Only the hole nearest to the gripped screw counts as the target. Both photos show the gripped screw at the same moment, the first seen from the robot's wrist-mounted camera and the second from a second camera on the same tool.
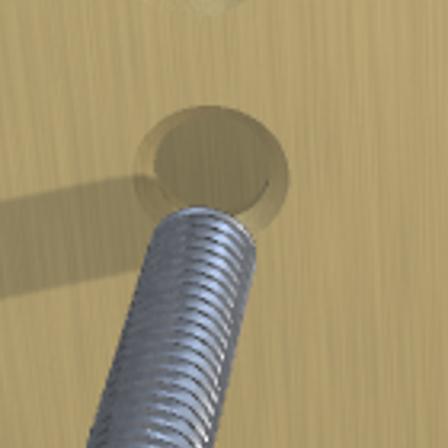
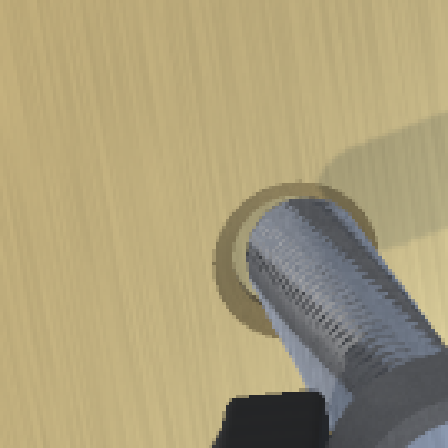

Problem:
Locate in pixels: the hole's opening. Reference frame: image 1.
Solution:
(210, 177)
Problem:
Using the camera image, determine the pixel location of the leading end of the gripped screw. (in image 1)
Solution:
(203, 251)
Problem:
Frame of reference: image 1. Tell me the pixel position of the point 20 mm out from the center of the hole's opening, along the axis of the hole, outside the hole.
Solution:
(193, 283)
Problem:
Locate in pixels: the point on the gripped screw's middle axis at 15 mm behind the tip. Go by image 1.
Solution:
(178, 344)
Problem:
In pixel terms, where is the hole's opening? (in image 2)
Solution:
(296, 261)
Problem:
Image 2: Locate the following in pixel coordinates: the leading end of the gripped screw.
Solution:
(303, 253)
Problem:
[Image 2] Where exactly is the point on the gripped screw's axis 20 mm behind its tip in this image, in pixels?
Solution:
(345, 319)
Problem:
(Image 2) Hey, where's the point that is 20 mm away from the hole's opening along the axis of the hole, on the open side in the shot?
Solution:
(321, 343)
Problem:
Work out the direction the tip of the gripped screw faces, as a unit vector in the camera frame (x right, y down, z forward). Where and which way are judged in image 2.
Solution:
[-0.25, -0.13, 0.96]
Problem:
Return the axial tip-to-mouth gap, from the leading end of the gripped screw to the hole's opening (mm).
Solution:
8 mm
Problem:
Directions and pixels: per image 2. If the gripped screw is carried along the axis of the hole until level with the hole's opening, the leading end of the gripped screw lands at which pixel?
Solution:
(294, 223)
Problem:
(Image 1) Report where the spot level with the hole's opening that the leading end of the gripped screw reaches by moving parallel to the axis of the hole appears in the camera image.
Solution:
(210, 210)
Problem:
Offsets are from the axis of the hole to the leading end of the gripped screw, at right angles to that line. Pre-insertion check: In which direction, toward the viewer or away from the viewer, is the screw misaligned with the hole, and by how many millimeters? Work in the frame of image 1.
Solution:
Away from the viewer, 3 mm
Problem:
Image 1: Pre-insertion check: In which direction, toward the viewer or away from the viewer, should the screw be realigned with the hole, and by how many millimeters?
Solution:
Toward the viewer, 3 mm
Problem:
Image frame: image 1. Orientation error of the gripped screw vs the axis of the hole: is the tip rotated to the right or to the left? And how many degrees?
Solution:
Right, 3 degrees
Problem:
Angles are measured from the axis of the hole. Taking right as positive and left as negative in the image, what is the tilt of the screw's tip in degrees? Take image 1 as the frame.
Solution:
3°
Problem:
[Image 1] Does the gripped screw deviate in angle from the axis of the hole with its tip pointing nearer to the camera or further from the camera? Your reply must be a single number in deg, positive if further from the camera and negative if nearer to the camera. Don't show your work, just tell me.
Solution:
-4
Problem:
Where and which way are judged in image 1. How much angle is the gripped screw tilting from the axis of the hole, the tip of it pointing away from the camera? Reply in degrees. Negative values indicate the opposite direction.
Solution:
-4
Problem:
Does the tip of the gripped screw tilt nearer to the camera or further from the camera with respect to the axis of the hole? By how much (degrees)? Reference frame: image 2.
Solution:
Further, 3 degrees
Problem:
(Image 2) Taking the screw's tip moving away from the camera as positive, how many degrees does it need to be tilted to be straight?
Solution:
-3°
